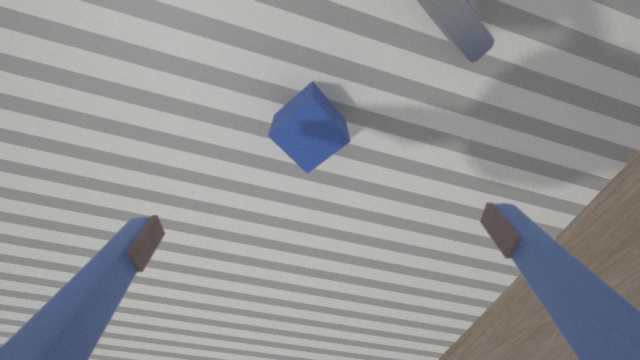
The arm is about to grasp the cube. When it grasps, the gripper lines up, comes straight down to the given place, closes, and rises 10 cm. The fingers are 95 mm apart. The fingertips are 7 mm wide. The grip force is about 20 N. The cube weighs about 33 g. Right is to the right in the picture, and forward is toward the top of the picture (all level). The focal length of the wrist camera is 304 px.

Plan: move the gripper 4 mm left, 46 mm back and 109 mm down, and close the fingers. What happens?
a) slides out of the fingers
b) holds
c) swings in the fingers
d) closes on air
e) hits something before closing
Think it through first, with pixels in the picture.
Open fingertips: (242, 169) and (382, 163)
Their height above the table: 11 mm
Way in: clear.
Between the pads: nothing. They close 4 mm to the side of it.
Answer: d

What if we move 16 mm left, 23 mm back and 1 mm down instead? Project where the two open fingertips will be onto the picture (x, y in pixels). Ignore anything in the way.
(137, 273) and (415, 263)

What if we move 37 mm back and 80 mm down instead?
(237, 180) and (400, 174)
